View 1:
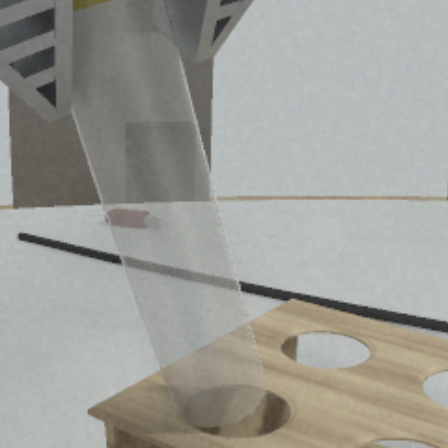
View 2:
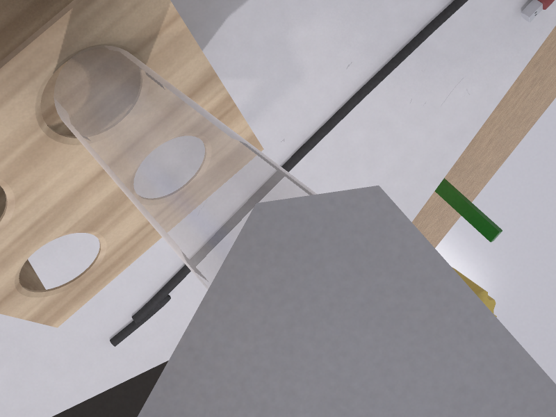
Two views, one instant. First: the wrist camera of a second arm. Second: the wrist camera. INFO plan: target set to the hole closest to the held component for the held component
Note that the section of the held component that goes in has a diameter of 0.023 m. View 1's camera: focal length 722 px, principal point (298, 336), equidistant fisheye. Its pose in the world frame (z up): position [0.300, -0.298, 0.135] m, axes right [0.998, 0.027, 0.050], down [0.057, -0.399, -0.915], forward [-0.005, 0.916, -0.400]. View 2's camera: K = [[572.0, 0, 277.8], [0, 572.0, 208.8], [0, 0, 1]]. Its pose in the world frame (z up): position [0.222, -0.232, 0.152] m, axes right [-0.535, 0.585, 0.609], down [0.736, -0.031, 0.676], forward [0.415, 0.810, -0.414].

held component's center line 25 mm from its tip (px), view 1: (194, 314)
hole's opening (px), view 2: (95, 97)

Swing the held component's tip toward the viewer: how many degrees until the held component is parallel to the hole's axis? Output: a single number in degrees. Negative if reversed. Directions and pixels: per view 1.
10.8
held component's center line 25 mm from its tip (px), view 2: (146, 133)
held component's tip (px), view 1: (221, 397)
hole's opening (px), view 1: (236, 406)
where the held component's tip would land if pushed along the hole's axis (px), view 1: (221, 409)

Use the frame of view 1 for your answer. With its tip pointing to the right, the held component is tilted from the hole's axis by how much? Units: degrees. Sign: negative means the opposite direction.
14.2
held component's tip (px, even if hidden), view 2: (101, 92)
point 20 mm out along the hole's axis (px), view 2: (136, 148)

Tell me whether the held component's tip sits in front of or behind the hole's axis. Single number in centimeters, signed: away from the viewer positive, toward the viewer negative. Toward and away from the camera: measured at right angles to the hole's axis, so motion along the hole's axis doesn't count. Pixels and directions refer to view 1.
-0.1

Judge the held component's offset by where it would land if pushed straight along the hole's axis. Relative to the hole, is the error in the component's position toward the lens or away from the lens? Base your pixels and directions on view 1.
Toward the lens
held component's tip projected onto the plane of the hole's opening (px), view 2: (95, 84)
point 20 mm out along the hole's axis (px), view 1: (238, 333)
